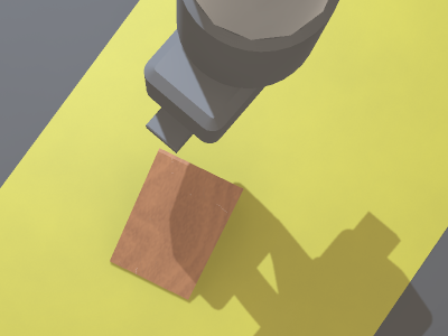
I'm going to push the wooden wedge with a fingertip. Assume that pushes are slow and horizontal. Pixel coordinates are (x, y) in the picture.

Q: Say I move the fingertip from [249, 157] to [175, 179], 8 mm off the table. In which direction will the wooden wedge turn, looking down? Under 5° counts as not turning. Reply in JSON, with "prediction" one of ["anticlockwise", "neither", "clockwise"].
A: {"prediction": "anticlockwise"}
